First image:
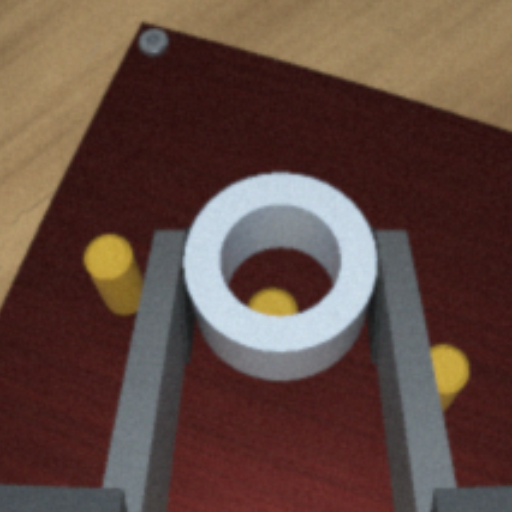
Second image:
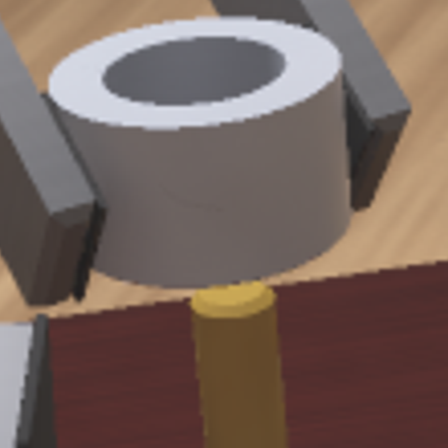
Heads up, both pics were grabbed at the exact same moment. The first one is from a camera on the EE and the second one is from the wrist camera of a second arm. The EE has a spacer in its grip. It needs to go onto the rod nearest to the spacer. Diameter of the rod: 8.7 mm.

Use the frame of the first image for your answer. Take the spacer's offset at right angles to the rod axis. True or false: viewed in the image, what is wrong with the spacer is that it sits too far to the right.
True
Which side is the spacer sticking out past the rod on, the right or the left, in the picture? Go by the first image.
right
